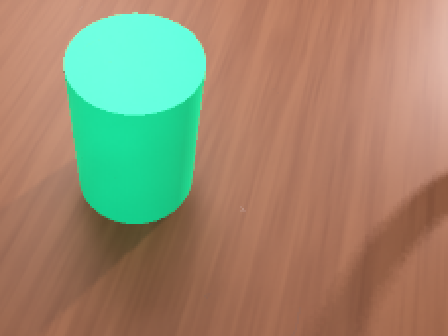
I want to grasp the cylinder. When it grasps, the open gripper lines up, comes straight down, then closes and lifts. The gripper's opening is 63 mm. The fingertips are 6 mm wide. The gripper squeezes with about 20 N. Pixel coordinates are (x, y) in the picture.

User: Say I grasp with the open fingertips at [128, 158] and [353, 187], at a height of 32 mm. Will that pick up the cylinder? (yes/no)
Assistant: no
